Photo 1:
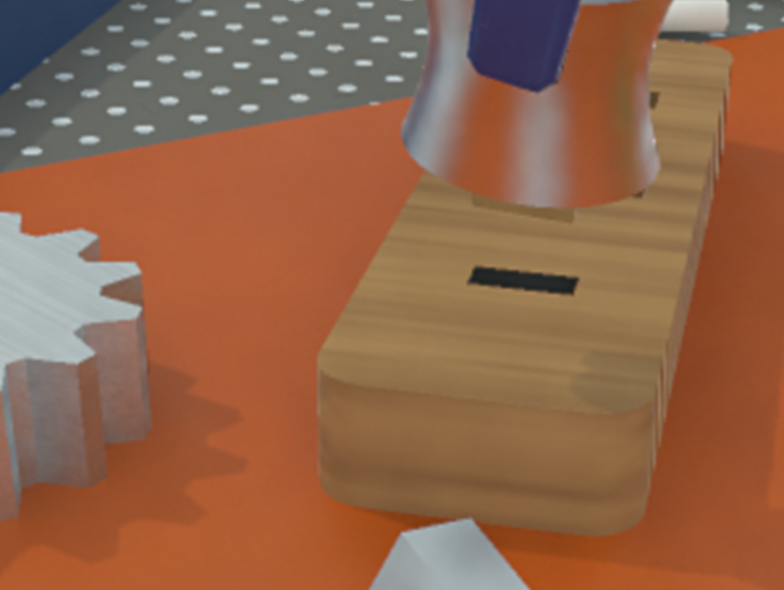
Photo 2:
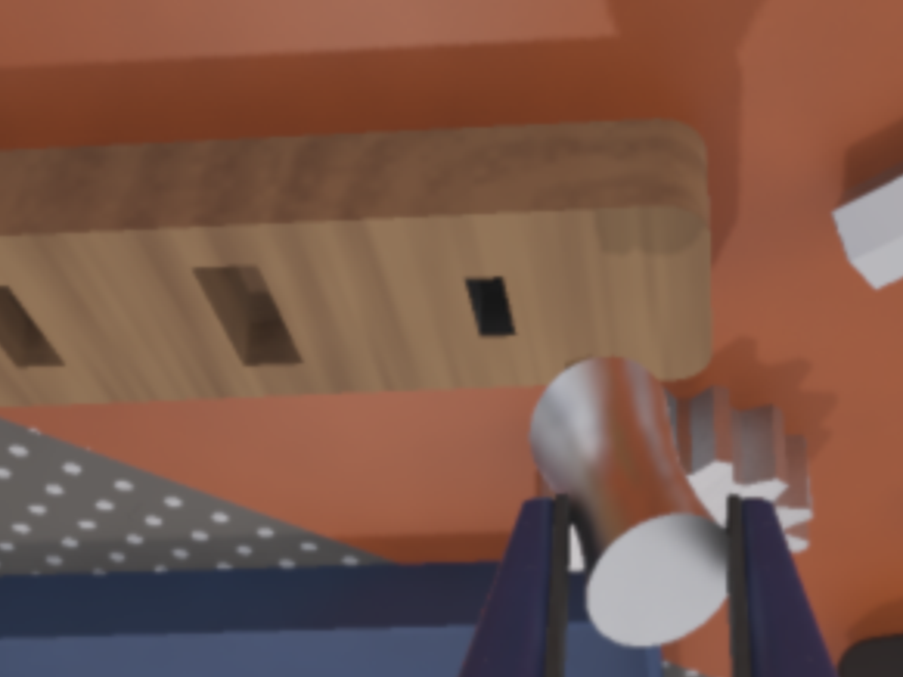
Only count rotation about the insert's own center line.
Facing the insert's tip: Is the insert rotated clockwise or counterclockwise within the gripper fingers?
Clockwise

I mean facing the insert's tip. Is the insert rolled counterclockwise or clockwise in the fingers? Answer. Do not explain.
Clockwise

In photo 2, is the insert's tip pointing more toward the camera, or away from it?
Away
